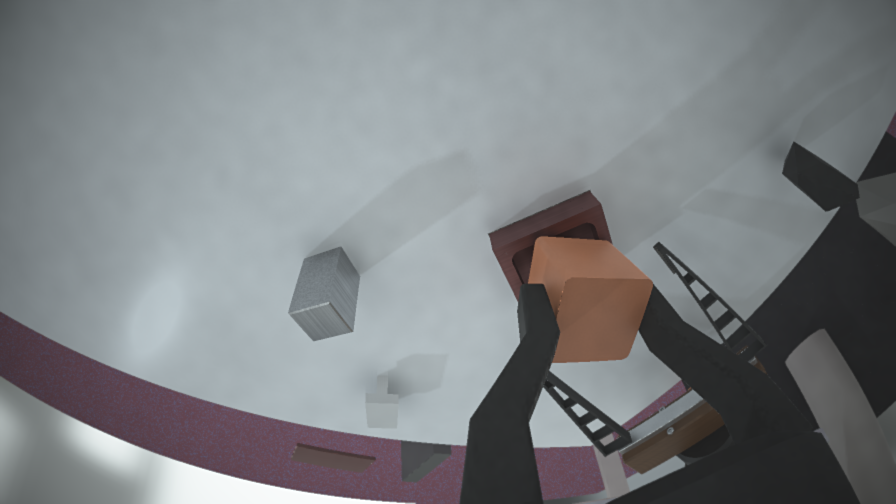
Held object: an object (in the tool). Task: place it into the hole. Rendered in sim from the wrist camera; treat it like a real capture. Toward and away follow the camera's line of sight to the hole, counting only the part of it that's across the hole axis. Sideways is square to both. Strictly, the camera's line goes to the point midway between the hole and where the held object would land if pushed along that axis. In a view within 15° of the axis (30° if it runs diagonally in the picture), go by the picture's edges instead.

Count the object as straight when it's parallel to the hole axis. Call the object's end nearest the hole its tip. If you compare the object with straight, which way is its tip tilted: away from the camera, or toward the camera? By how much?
Away from the camera, 5 degrees
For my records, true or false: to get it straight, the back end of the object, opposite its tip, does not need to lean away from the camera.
False
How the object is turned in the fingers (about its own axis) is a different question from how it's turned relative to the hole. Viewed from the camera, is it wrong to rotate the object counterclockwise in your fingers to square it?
No
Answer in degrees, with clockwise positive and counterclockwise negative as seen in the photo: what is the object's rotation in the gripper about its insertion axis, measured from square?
+4°
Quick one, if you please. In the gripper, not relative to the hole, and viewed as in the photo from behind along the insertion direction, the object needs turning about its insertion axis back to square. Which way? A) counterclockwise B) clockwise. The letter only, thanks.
A
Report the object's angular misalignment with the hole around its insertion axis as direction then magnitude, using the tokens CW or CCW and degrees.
CW 31
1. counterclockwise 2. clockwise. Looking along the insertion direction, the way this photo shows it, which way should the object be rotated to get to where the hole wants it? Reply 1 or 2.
1
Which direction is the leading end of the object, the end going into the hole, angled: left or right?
left
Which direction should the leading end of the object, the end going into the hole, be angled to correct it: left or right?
right
